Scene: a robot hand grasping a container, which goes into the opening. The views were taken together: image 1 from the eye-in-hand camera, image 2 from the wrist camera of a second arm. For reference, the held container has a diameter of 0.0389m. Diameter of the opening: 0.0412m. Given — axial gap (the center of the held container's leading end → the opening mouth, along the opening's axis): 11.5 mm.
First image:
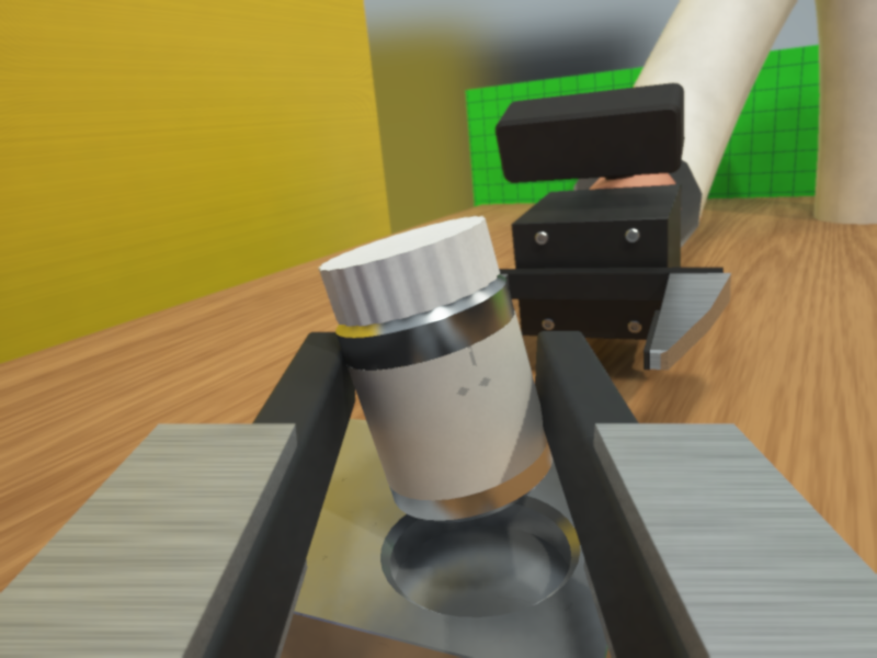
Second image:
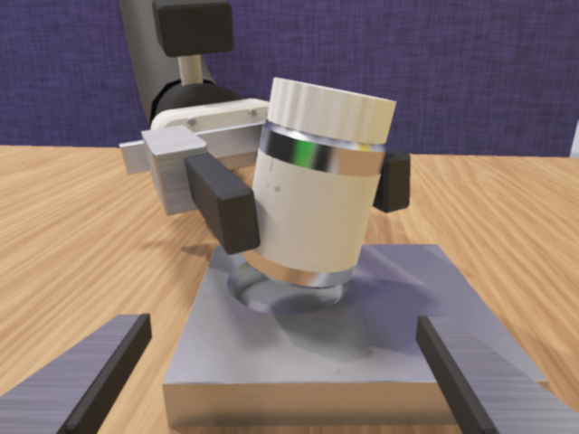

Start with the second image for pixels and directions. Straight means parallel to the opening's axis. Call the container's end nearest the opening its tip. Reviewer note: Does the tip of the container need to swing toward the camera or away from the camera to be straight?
The tip needs to swing 2° away from the camera.
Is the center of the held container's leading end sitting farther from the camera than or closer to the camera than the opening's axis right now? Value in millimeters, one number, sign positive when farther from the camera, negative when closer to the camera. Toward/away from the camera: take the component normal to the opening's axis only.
-9
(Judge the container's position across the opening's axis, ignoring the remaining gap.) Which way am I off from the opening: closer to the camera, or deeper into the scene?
Closer to the camera.
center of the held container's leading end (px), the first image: [474, 477]
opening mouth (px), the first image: [478, 544]
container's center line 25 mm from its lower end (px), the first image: [444, 382]
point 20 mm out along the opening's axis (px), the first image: [472, 466]
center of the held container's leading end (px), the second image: [297, 263]
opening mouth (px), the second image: [287, 279]
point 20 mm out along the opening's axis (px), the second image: [287, 230]
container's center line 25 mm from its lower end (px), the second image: [312, 194]
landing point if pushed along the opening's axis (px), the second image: [297, 292]
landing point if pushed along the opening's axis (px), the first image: [477, 519]
